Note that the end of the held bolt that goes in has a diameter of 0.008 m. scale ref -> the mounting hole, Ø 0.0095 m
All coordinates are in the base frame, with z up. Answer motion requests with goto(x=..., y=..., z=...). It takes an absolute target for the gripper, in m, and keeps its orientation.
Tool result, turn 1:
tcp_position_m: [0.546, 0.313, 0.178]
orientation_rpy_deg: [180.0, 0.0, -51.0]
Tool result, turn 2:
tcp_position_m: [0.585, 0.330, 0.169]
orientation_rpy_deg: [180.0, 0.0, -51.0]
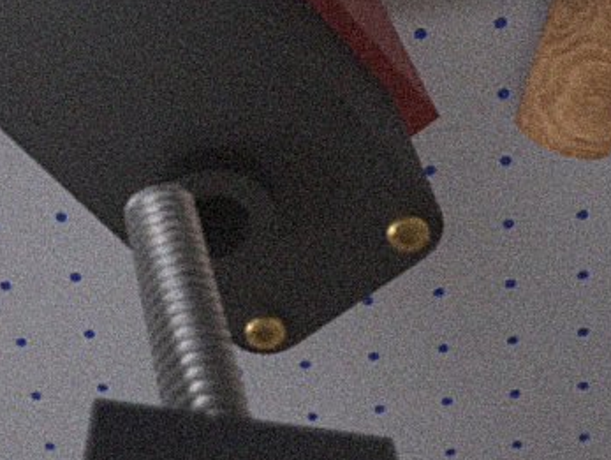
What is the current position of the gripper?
[0.585, 0.330, 0.169]

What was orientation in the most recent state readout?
[180.0, 0.0, -51.0]

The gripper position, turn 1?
[0.546, 0.313, 0.178]

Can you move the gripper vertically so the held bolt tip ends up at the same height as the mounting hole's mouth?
goto(x=0.585, y=0.330, z=0.159)
